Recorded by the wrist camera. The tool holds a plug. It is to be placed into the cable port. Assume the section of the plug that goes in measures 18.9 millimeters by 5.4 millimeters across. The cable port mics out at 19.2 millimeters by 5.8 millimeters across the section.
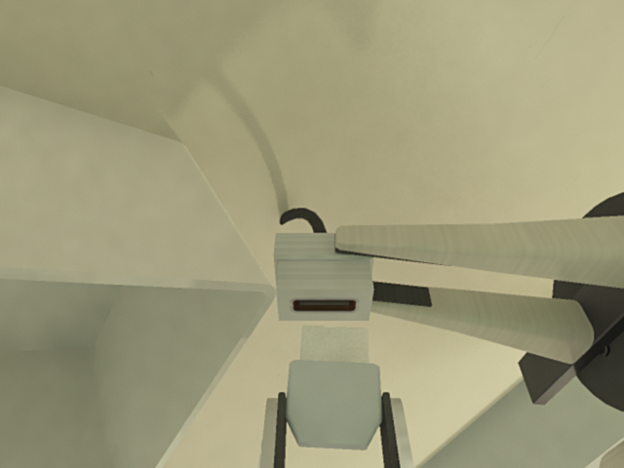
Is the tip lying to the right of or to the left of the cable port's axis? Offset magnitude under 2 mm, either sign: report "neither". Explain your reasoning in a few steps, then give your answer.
Tip at [334, 330], cable port at [324, 305]
Gap along the axis ≈ 8.8 mm
Pushed straight in, it lands at [333, 306]
Its miss has a component of 9.1 px to the right
Scale that way ≈ 3.28 px/mm
Offset = 9.1 / 3.28 = 2.8 mm
Answer: right
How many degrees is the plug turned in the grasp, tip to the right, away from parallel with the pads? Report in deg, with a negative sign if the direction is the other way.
3
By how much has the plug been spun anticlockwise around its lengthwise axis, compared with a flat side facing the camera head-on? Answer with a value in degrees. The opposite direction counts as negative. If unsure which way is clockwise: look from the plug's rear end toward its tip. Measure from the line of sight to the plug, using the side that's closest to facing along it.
-2
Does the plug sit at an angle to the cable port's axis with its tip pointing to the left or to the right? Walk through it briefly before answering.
Tip at [334, 330]
30 mm back along its center line: [332, 444]
If it were straight, that would be at [339, 437]
The difference has a component of 7.3 px to the left
At about 4.15 px/mm, that's 7.3 / 4.15 = 1.8 mm
Its rear end leans asin(1.8 / 30) = 3° that way, so its tip points to the right
Answer: right
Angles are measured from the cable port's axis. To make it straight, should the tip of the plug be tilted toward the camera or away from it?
The tip should be tilted 10° away from the camera.
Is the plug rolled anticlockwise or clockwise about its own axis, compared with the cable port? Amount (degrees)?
0°
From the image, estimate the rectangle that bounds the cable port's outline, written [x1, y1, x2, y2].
[292, 299, 356, 311]
